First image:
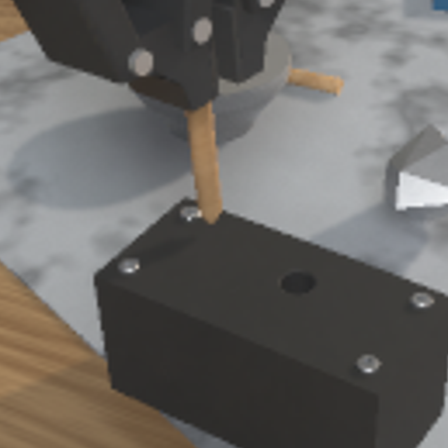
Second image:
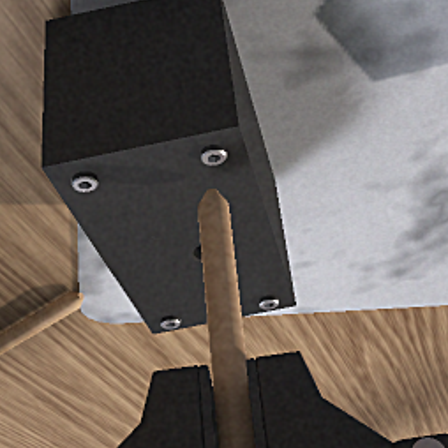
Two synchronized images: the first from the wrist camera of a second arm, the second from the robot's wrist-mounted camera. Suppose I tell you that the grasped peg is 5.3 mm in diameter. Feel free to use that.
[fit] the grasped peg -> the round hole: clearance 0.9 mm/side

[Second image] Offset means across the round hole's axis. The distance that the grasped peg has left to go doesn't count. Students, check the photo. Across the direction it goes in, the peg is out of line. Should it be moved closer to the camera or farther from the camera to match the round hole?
Farther

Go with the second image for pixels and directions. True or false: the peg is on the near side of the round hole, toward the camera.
True

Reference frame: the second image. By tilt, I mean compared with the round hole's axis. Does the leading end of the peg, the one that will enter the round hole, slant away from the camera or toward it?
away
